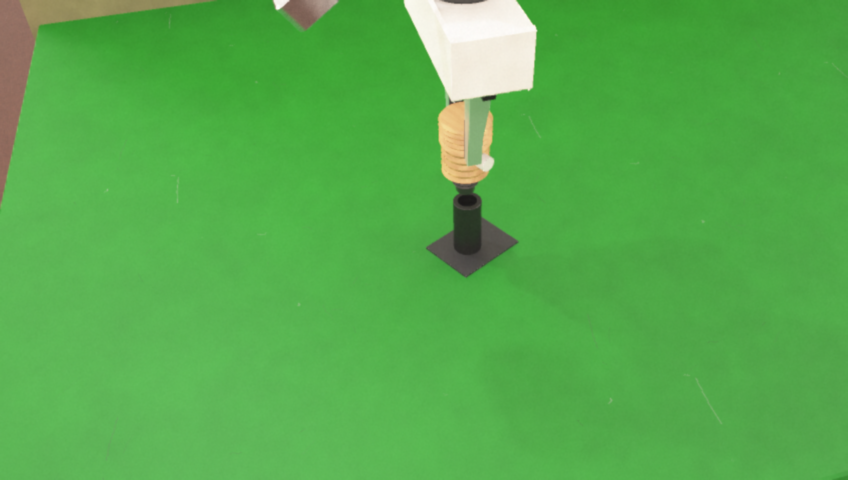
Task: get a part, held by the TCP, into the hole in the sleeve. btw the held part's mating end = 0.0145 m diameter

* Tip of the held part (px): (465,188)
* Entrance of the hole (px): (467,200)
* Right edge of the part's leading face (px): (474,188)
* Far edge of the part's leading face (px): (465,182)
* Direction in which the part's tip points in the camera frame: [0.02, 0.72, 0.69]
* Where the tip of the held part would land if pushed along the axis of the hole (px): (465,204)
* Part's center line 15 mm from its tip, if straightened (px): (465,172)
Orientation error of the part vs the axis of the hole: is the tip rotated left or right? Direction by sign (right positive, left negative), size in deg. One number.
0
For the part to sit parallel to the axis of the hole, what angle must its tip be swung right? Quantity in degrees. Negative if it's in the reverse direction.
0
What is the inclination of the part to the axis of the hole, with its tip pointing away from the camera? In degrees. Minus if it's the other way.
2
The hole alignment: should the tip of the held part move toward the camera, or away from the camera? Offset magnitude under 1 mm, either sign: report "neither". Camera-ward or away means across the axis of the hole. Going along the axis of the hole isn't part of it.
Away
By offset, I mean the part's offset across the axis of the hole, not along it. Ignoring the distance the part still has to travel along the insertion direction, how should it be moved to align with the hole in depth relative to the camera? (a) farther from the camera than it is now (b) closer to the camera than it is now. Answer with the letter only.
a
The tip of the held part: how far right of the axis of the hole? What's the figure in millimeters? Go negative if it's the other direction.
-2
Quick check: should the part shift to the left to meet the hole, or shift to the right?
It should shift to the right.
